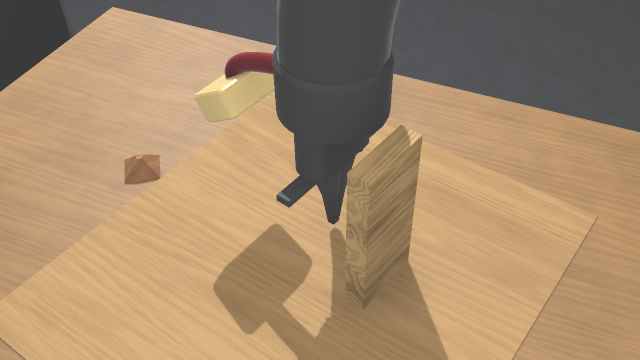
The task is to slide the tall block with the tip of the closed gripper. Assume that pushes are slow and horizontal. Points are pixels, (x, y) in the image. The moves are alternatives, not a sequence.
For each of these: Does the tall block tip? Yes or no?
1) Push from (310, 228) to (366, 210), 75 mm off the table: Yes
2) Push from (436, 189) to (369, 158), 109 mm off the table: Yes
